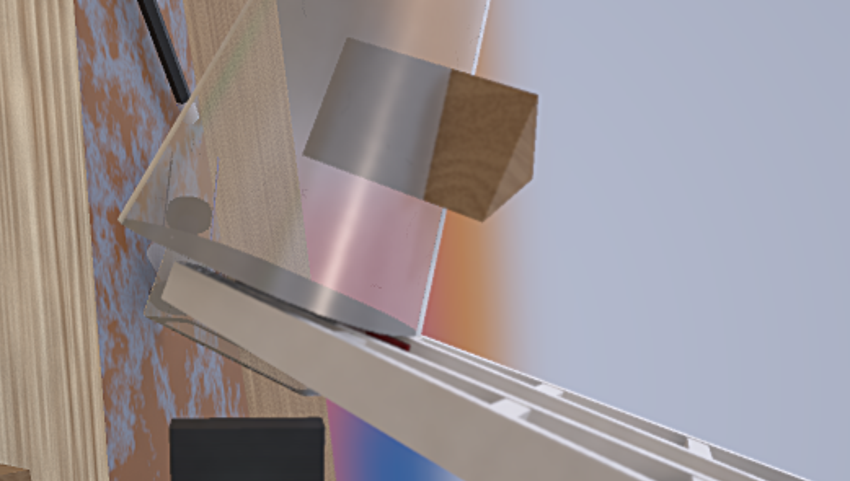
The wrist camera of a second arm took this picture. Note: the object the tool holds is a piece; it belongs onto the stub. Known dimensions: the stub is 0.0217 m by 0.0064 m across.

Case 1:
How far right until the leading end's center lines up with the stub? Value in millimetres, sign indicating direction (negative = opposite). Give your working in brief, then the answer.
Leading end at (240, 354), stub at (246, 422)
Gap along the axis ≈ 9.5 mm
Pushed straight on, it lands at (241, 420)
Its miss has a component of 5.7 px left
Scale that way ≈ 7.02 px/mm
Offset = 5.7 / 7.02 = 0.8 mm
So: 0.8
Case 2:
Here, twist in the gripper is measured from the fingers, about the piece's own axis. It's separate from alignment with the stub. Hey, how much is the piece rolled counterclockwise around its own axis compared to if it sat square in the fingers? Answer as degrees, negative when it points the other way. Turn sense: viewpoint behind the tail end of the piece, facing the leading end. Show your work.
Across its leading end, its midline runs from (164, 316) to (324, 395)
Square in the fingers, that would run from (161, 316) to (326, 395)
So it's rolled about 4° clockwise
So: -4
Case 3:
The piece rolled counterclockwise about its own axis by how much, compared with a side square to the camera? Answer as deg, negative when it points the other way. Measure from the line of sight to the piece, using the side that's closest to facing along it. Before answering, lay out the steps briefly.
Across its leading end, its midline runs from (164, 316) to (324, 395)
Square to the camera, that would run from (148, 318) to (332, 390)
So it's rolled about 26° clockwise
So: -26
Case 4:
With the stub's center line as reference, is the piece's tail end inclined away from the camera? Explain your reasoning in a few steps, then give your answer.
If it were straight, the piece would be seen about 80° from end-on
It's seen about 79° from end-on
Its tail end leans 80 - 79 = 1° toward the camera, so its leading end points away from the camera
So: No
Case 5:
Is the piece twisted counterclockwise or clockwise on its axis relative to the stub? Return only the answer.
Clockwise
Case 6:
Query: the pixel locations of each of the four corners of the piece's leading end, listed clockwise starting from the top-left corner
(140, 314), (186, 317), (341, 394), (304, 397)
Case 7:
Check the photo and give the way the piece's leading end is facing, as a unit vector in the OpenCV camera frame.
[-0.35, 0.91, 0.23]
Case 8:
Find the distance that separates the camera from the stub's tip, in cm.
13.1 cm
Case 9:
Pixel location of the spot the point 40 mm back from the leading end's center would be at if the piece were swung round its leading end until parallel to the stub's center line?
(237, 56)
